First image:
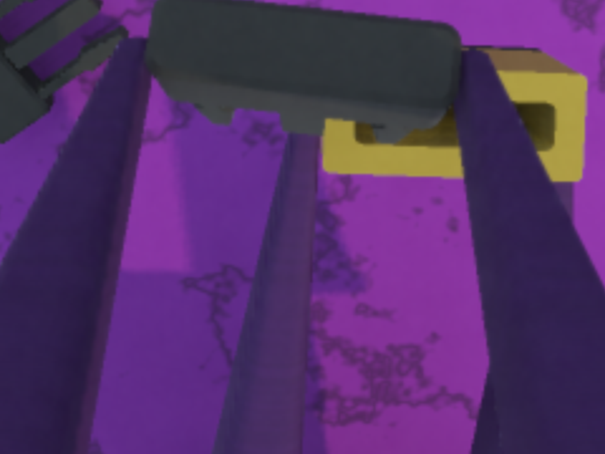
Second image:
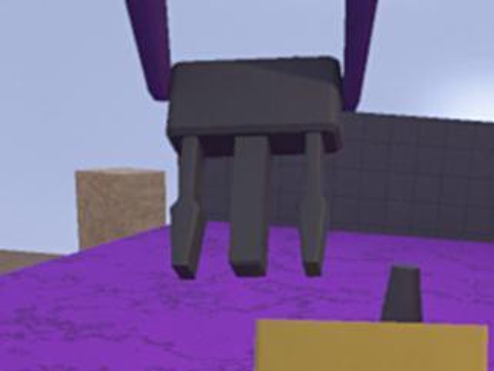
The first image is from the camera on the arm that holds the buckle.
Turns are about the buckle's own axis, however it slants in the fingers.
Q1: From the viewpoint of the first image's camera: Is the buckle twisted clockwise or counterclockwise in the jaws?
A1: Clockwise
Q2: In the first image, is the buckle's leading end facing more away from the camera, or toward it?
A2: Away
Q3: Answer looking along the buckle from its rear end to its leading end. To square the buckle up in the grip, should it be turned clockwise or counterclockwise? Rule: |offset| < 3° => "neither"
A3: Counterclockwise
